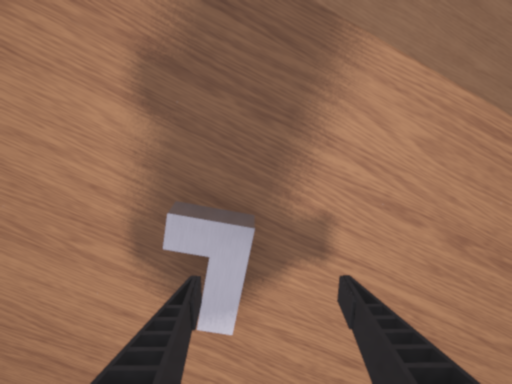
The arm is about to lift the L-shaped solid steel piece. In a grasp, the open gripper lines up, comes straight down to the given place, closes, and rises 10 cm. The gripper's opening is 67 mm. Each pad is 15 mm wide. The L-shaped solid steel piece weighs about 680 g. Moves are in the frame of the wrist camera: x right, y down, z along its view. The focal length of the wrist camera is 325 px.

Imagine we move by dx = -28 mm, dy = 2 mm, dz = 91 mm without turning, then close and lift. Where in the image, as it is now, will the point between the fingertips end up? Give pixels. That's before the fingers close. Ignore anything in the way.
(228, 256)

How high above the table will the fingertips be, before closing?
7 mm

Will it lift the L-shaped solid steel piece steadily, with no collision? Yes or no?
Yes

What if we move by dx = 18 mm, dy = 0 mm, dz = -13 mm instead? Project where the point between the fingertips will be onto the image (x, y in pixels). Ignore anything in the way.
(310, 297)

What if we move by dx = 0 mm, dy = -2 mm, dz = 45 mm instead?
(267, 263)

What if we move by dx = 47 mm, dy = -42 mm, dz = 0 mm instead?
(366, 201)

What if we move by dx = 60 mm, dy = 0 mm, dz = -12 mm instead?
(402, 296)

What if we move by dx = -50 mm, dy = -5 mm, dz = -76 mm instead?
(89, 357)

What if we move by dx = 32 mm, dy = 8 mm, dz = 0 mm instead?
(335, 304)

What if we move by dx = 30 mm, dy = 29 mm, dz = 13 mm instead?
(325, 335)

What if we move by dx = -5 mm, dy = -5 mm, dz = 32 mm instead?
(259, 263)
